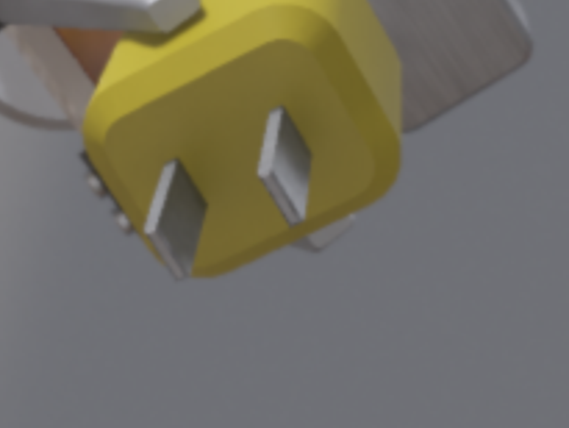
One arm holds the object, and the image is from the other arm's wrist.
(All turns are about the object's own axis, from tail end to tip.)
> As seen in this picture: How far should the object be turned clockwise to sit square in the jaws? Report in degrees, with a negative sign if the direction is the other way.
-4.6
